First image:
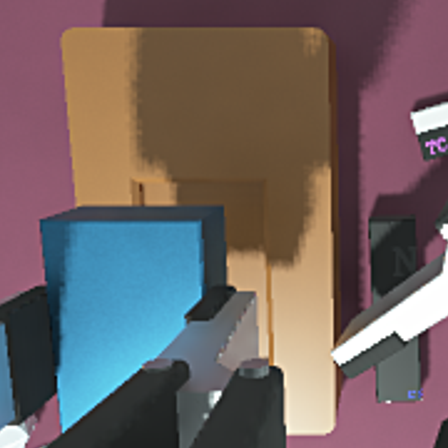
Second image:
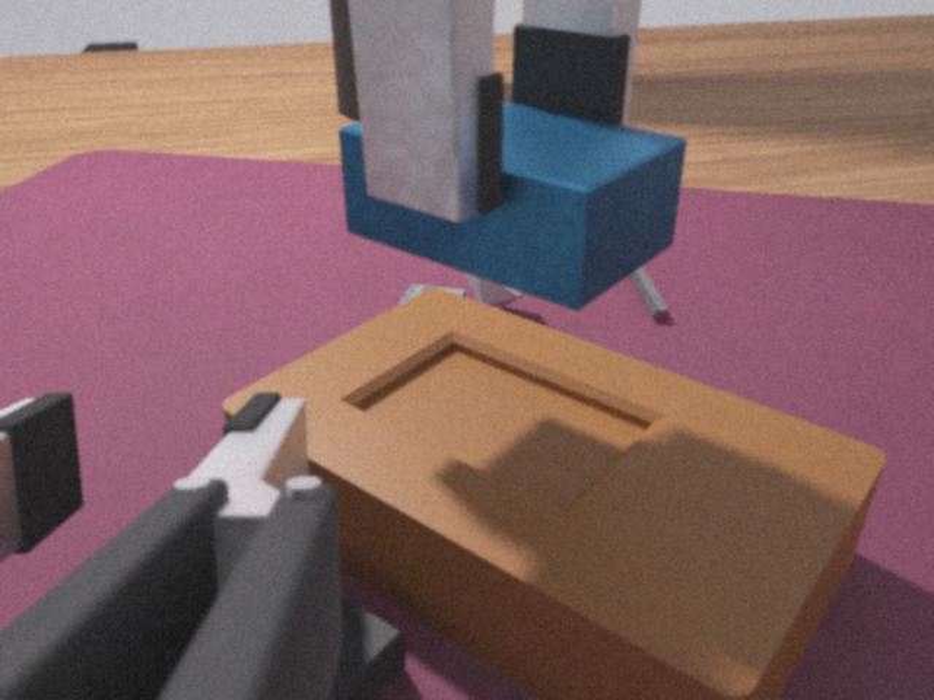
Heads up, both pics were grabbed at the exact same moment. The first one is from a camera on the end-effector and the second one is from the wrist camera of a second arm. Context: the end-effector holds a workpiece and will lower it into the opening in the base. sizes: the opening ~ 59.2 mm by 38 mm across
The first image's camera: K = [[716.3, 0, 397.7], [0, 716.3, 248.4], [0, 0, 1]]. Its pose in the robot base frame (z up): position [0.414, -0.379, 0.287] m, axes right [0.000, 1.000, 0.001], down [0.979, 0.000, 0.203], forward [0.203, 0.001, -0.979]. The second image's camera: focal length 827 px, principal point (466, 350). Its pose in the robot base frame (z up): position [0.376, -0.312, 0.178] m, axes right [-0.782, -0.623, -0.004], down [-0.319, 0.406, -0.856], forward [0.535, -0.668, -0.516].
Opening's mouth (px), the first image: (204, 278)
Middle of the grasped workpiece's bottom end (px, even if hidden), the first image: (161, 314)
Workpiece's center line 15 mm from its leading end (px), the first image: (140, 333)
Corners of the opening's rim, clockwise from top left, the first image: (137, 184), (261, 184), (268, 367), (150, 367)
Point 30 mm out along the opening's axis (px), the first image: (175, 304)
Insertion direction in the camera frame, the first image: [0.00, -0.20, 0.98]
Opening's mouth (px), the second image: (500, 407)
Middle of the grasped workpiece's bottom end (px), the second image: (506, 241)
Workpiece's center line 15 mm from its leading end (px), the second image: (508, 170)
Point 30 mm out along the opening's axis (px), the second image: (502, 291)
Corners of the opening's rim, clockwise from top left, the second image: (351, 398), (453, 335), (654, 415), (563, 504)
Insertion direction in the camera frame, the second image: [0.00, 0.86, 0.52]
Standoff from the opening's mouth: 41.9 mm
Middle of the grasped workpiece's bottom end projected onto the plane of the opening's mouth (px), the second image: (502, 408)
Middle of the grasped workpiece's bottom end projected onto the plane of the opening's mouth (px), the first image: (204, 275)
